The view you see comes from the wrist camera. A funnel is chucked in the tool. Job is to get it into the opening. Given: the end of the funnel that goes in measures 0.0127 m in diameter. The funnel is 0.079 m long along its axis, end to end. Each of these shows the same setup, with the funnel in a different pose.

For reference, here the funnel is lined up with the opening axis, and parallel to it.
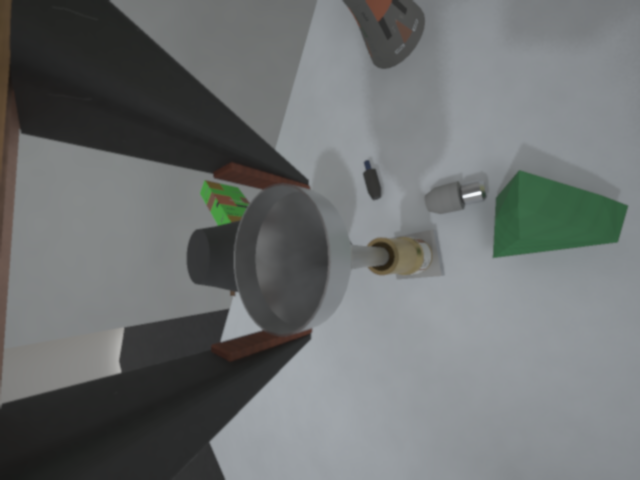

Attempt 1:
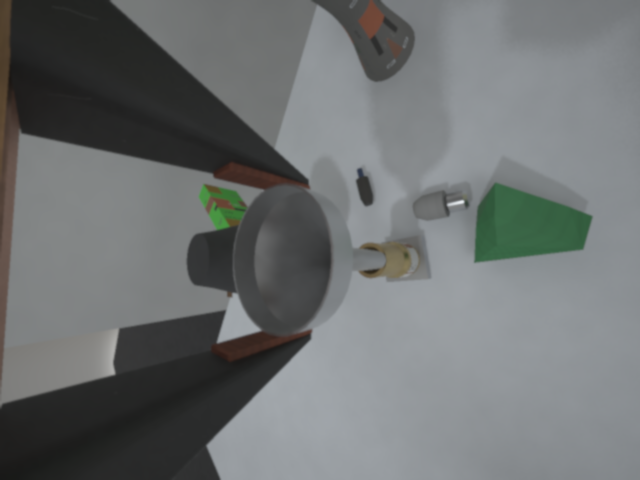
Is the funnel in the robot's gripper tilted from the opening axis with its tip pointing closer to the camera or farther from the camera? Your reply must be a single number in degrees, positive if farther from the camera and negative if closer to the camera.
1

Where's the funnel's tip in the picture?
(377, 259)

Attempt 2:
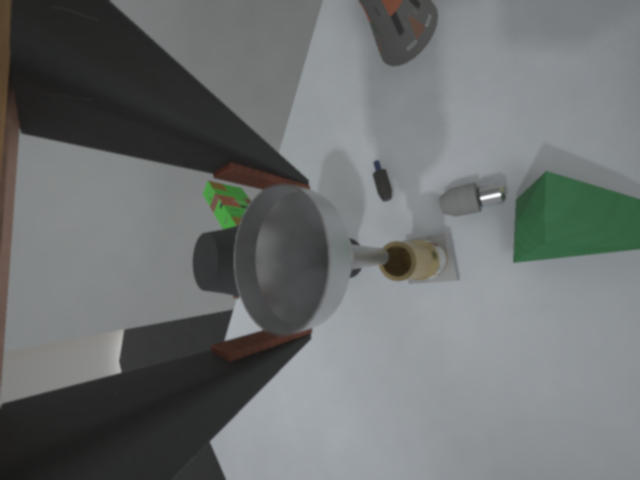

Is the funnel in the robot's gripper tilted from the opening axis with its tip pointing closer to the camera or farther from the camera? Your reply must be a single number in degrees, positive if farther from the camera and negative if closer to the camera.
0

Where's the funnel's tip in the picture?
(380, 256)
